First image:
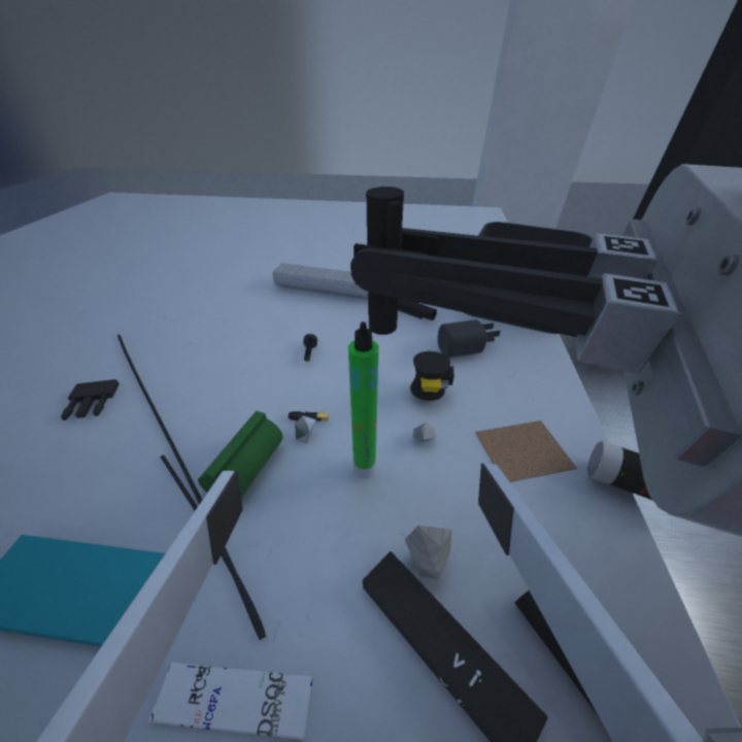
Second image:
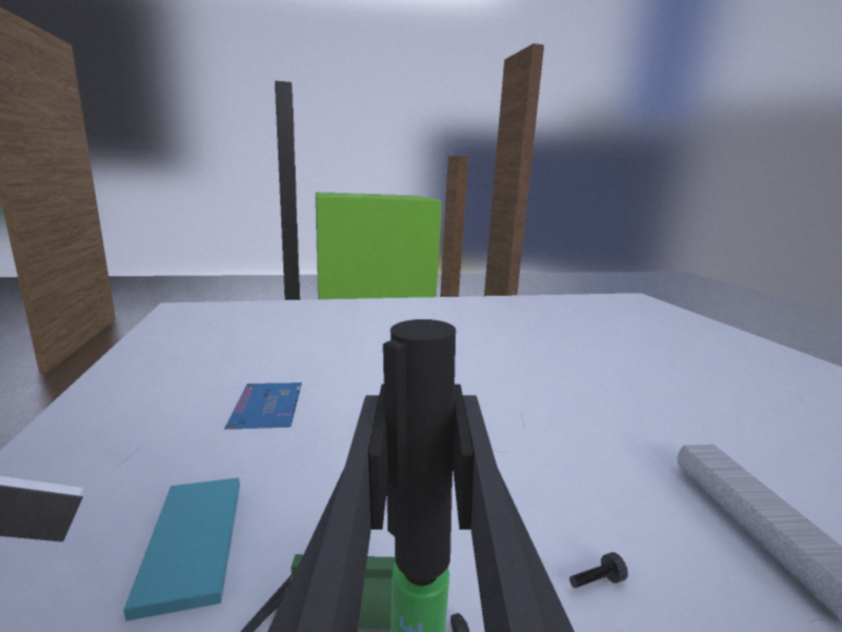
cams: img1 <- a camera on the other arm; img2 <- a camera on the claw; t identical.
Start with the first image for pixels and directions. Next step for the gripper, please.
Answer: Swing the grasped object's rear end 2.3 deg away from the camera, pivoting on its lower end. Move the grasped object 9.1 mm left and 3.7 mm away from the camera. Then push it straight on.
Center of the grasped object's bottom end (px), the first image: (382, 326)
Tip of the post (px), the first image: (363, 323)
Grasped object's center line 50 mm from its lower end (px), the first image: (384, 215)
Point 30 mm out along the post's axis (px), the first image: (362, 262)
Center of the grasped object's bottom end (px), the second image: (422, 557)
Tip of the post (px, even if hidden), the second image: (423, 529)
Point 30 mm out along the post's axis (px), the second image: (429, 427)
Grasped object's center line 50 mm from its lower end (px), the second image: (423, 364)
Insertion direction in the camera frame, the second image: [-0.04, 0.95, 0.29]
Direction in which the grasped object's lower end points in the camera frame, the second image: [0.00, 0.96, 0.29]
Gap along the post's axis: 0.6 mm
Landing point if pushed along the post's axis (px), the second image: (422, 559)
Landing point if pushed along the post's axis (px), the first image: (382, 327)
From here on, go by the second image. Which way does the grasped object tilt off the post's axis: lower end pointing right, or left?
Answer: Right
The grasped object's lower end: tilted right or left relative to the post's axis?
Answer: Right
